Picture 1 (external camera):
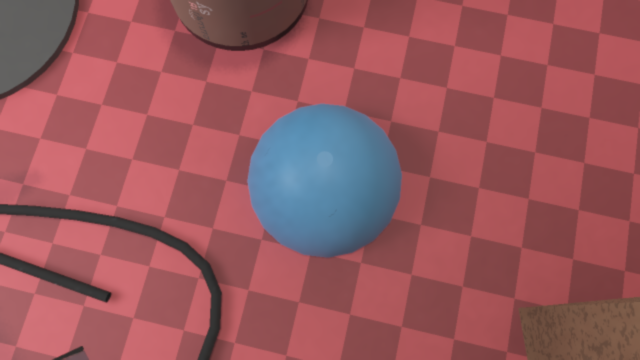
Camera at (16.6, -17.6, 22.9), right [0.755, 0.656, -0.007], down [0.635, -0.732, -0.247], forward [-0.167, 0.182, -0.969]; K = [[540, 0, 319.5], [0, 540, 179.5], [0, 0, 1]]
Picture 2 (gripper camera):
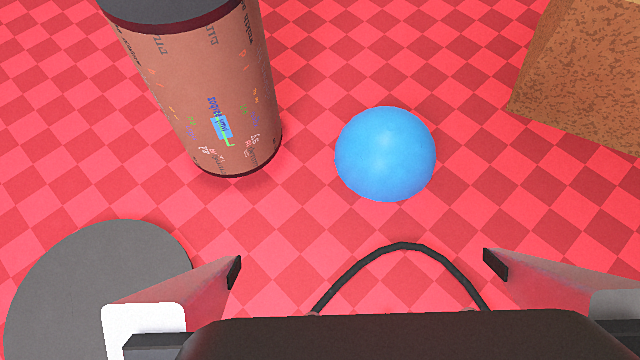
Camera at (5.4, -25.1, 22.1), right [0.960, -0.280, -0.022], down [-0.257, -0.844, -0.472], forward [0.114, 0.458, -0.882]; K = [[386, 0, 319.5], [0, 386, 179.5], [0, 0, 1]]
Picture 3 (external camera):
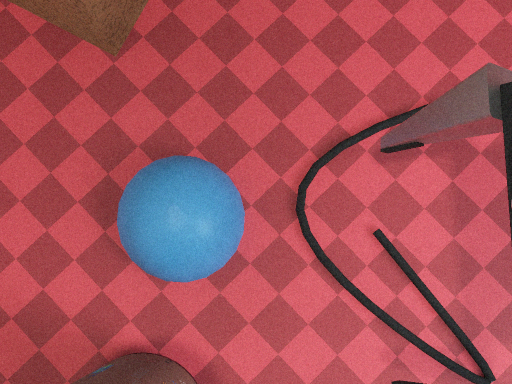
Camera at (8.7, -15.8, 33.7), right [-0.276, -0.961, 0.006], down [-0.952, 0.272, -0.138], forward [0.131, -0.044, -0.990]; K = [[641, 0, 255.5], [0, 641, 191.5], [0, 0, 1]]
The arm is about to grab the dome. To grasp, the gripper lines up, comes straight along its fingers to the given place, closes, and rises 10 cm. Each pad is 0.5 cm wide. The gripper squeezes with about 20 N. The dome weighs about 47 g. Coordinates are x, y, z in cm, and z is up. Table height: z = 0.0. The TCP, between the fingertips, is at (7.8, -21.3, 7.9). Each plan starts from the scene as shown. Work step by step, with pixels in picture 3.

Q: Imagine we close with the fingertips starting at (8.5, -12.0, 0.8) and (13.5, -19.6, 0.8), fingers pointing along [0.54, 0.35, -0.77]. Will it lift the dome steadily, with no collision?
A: Open fingertips: (180, 304) and (297, 171)
Their height above the table: 0.8 cm
Way in: clear.
The fingers overlap it by 0.4 cm from their tips.
They only catch its edge, so the first finger pushes it aside.
Answer: No

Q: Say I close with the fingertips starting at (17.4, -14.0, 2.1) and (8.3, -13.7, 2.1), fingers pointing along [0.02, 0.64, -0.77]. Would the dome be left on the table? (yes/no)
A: Open fingertips: (169, 124) and (212, 301)
Their height above the table: 2.1 cm
Way in: clear.
The fingers overlap it by 1.2 cm from their tips.
They meet a corner or a slope.
That's too steep for friction to hold.
Answer: yes
